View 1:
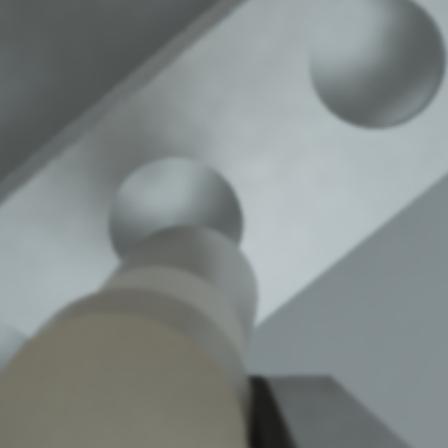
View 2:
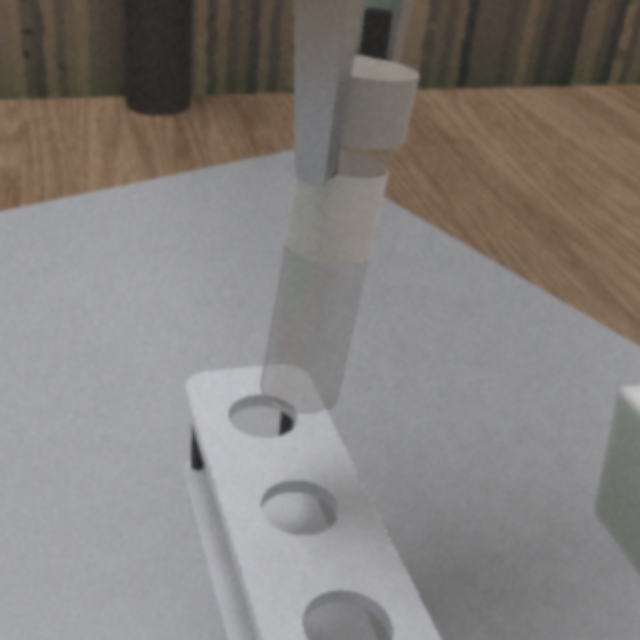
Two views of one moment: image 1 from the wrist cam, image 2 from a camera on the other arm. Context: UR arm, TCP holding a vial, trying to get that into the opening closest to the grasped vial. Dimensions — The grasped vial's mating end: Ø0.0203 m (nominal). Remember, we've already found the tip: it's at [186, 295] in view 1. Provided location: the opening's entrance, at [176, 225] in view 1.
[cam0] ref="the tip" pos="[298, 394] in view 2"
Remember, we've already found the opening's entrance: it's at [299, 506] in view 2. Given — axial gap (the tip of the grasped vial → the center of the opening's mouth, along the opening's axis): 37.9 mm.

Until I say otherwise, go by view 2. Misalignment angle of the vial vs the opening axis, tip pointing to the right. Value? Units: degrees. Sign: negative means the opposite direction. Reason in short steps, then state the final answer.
Tip at [298, 394]
50 mm back along its center line: [334, 212]
If it were straight, that would be at [316, 218]
The difference has a component of 17.3 px to the right
At about 4.37 px/mm, that's 17.3 / 4.37 = 4.0 mm
Its rear end leans asin(4.0 / 50) = 5° that way, so its tip points to the left
=> -5
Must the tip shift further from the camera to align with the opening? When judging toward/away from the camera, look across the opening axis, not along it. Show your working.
Tip at [298, 394], opening at [299, 506]
Gap along the axis ≈ 37.9 mm
Pushed straight in, it lands at [287, 502]
Its miss has a component of 2.9 px further from the camera
Scale that way ≈ 2.48 px/mm
Offset = 2.9 / 2.48 = 1.2 mm
=> no
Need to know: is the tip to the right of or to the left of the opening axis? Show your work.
Tip at [298, 394], opening at [299, 506]
Gap along the axis ≈ 37.9 mm
Pushed straight in, it lands at [287, 502]
Its miss has a component of 13.0 px to the left
Scale that way ≈ 3.61 px/mm
Offset = 13.0 / 3.61 = 3.6 mm
=> left
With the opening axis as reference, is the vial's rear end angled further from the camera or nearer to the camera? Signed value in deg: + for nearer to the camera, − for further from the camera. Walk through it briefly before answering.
If it were straight, the vial would be seen about 54° from end-on
It's seen about 60° from end-on
Its rear end leans 60 - 54 = 6° further from the camera, so its tip points nearer to the camera
=> -6
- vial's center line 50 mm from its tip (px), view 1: [150, 368]
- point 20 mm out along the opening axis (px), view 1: [181, 246]
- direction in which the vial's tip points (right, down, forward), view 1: [0.13, -0.13, 0.98]
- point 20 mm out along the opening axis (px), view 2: [306, 451]
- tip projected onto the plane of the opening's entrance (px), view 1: [176, 248]
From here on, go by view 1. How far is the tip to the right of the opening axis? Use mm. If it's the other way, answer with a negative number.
0.1
